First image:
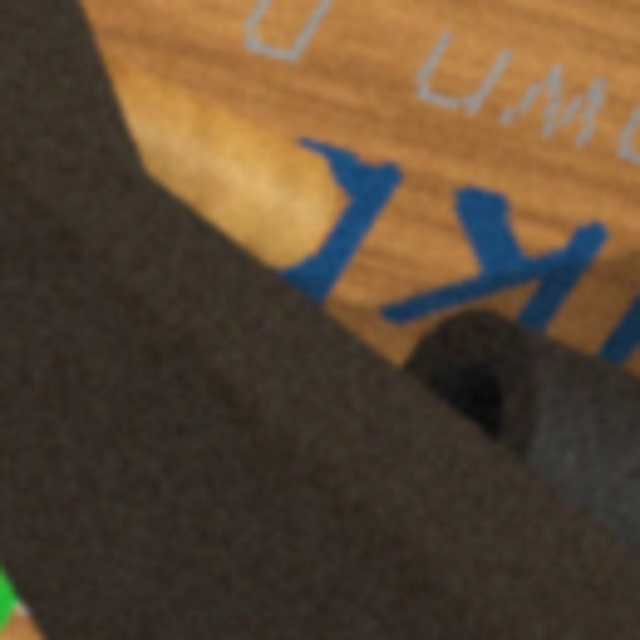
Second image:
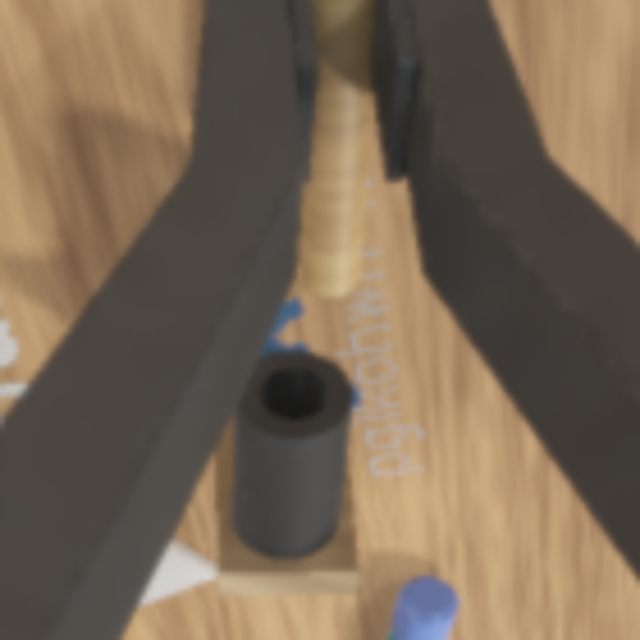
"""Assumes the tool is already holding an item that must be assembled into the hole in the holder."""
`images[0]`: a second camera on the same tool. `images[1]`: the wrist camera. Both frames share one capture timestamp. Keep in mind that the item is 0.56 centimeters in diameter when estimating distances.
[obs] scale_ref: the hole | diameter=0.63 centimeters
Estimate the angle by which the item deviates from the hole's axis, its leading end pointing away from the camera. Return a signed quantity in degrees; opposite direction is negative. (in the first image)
-3
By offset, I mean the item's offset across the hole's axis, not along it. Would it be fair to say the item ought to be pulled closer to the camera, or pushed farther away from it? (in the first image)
pulled
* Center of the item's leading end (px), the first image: (306, 215)
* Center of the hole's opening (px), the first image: (455, 422)
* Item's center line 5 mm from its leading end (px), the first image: (215, 171)
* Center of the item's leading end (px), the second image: (328, 280)
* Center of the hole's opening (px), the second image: (294, 393)
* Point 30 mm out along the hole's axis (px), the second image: (309, 150)
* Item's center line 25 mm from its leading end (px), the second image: (338, 53)
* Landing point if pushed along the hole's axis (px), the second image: (323, 343)
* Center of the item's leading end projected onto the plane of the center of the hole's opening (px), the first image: (457, 283)
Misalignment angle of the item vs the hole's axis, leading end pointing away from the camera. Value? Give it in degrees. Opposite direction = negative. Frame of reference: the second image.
-4
